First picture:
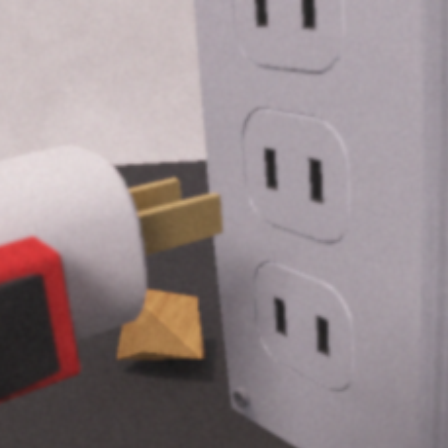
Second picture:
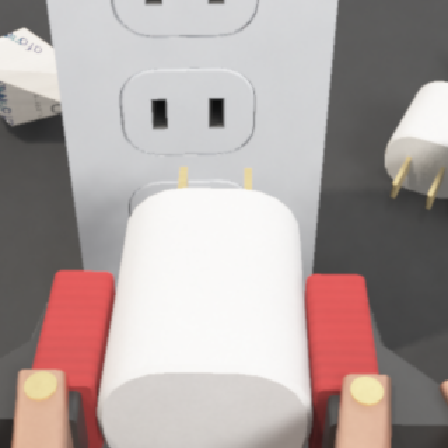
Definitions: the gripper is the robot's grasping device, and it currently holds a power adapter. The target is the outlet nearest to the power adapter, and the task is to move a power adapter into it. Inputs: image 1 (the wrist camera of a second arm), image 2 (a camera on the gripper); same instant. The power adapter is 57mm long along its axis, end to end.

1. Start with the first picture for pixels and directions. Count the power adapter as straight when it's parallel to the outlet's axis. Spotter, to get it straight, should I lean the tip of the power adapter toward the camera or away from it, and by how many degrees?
Away from the camera, 3°

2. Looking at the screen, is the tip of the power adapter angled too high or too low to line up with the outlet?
Too low

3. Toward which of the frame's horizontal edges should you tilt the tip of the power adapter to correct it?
Toward the top edge

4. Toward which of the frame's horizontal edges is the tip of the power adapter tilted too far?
Toward the bottom edge

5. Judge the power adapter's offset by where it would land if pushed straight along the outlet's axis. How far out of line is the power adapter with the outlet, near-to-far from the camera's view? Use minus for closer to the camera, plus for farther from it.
-6 mm

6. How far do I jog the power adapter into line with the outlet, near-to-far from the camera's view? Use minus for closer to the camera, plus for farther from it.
+6 mm
